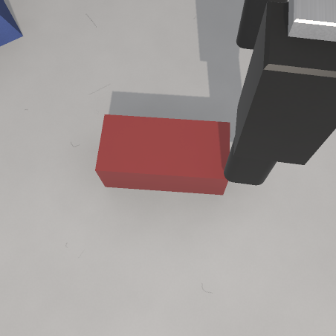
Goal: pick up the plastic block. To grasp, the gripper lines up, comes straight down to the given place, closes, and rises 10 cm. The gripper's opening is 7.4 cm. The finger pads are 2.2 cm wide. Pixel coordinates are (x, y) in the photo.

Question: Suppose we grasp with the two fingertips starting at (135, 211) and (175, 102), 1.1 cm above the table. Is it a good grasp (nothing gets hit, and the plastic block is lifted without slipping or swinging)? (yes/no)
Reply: yes
